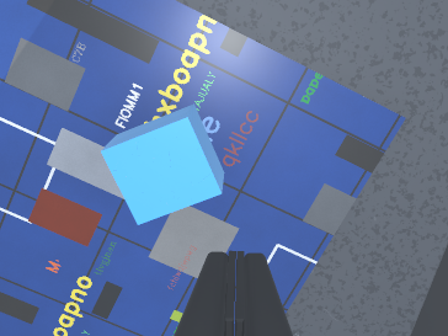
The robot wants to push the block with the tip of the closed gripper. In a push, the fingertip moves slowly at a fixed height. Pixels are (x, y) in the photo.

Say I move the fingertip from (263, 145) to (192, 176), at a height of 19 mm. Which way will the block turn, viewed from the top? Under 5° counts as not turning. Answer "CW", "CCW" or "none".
CW
